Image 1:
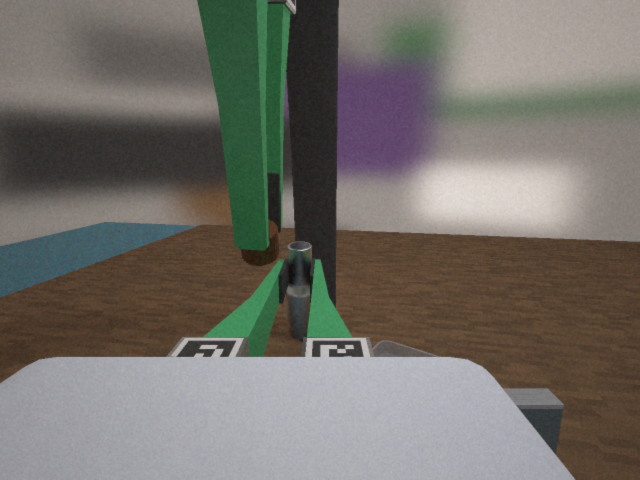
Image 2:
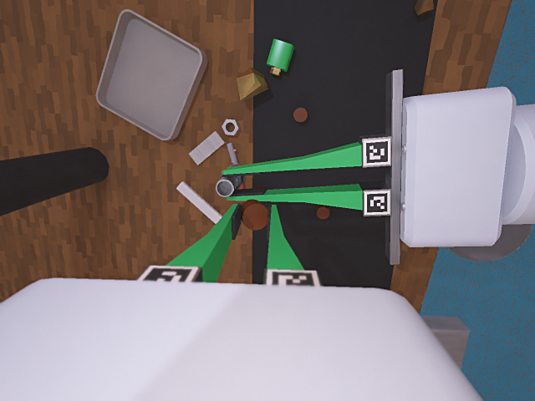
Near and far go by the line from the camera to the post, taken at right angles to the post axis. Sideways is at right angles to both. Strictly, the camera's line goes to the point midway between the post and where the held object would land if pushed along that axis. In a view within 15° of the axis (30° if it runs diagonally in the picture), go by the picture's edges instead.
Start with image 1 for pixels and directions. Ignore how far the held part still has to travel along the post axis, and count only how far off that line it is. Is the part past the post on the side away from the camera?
No
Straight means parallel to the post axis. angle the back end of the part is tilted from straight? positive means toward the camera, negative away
+17°
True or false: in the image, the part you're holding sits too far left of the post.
True
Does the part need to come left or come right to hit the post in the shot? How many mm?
Right, 18.8 mm
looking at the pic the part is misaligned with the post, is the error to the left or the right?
to the left
